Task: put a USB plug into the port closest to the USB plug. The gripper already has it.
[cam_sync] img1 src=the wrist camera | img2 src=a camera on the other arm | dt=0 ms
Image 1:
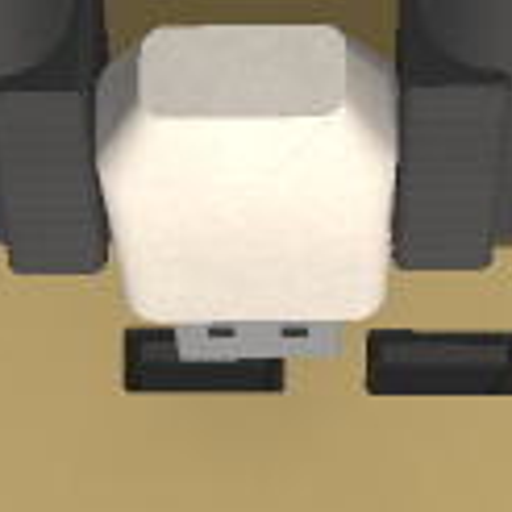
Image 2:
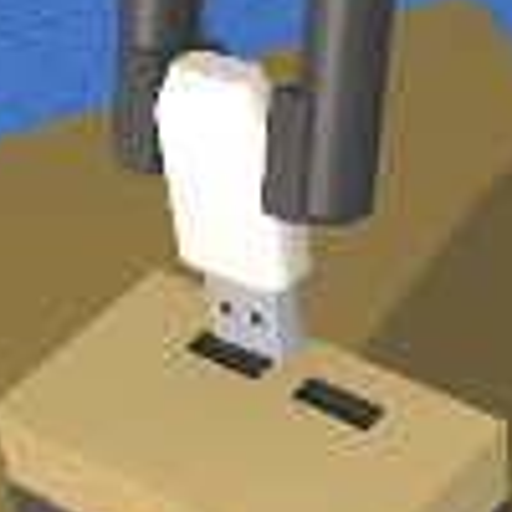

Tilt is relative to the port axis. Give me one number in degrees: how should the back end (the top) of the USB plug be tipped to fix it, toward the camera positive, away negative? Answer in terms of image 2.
+8°

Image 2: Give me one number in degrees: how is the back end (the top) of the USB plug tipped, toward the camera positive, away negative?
-8°

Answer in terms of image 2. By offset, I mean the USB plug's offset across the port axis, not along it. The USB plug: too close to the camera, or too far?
Too close

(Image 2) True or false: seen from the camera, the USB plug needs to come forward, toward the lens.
False

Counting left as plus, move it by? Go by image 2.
4.0 mm

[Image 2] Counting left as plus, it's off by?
-4.0 mm
